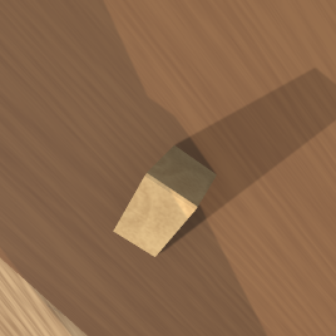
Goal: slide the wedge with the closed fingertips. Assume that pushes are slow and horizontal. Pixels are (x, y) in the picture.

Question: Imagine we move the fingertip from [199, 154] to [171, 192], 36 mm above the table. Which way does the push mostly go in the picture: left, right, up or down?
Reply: down

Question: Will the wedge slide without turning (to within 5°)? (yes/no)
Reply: yes
